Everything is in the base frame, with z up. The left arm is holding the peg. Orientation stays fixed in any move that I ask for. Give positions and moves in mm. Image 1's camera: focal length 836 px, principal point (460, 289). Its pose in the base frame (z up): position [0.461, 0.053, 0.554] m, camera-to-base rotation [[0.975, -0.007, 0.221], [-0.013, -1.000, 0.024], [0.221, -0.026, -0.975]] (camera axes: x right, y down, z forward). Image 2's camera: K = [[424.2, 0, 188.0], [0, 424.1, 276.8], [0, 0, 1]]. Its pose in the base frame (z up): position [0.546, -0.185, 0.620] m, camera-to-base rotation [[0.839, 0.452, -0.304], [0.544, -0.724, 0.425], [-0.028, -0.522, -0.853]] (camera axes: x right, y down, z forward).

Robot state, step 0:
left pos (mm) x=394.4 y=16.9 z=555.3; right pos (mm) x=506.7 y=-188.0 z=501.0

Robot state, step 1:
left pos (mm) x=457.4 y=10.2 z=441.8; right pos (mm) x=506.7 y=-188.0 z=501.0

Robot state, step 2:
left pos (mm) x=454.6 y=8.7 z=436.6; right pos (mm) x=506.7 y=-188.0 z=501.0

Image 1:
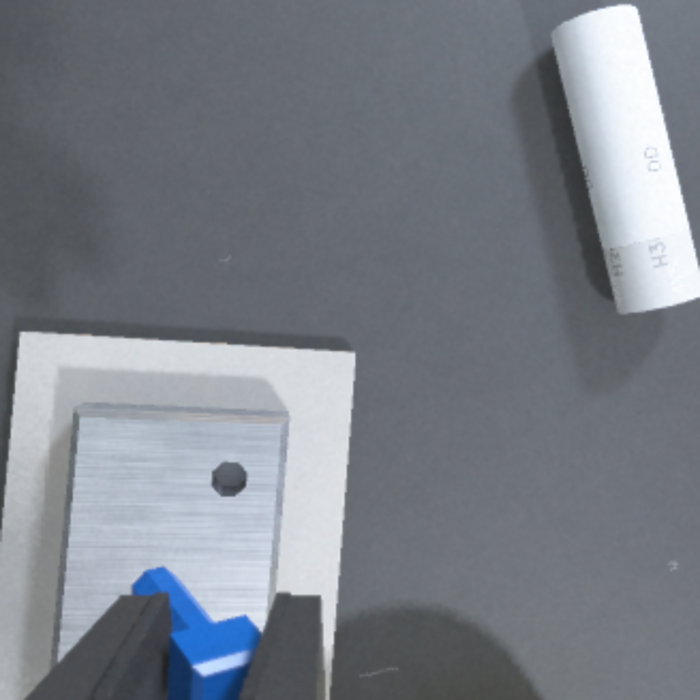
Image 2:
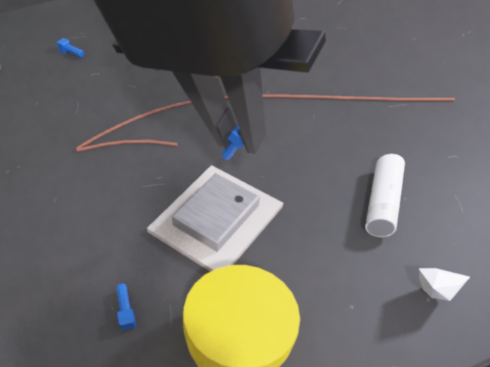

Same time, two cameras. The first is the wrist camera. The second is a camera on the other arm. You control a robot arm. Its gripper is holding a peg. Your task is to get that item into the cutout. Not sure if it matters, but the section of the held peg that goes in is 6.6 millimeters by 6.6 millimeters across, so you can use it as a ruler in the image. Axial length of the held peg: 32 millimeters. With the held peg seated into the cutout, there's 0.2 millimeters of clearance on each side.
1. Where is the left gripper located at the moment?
x=454.6 y=8.7 z=436.6
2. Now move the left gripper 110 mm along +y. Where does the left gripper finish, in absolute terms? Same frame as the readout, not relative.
x=454.6 y=118.7 z=436.6
